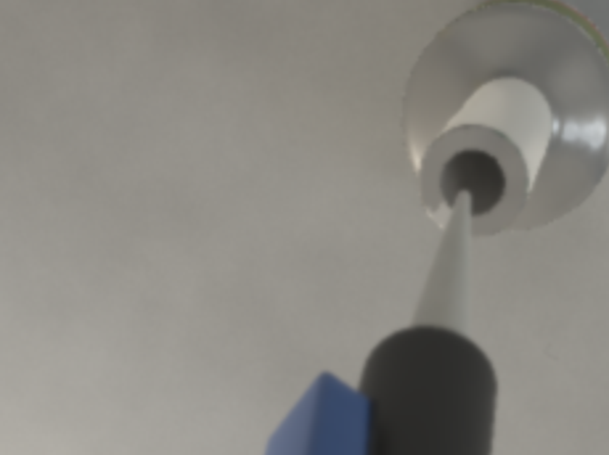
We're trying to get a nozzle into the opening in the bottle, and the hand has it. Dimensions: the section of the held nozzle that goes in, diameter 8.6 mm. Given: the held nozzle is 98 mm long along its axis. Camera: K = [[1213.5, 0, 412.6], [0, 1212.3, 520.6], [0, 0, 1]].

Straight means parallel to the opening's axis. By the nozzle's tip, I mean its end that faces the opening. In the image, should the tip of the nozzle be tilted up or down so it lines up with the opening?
down
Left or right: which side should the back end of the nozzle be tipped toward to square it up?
Left
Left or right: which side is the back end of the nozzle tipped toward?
Right
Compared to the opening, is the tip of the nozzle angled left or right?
Left.
